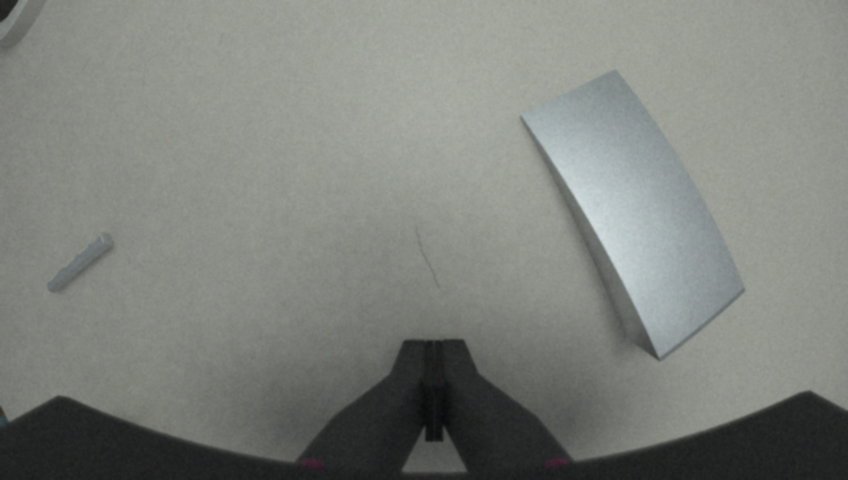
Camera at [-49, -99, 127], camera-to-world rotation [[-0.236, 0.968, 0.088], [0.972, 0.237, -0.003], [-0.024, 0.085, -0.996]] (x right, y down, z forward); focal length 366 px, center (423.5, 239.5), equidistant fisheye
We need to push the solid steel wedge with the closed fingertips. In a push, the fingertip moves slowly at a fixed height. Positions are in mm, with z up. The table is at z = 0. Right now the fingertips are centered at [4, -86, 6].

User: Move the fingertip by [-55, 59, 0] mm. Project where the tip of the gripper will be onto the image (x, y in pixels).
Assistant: [626, 251]

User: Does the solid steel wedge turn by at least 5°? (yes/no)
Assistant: no
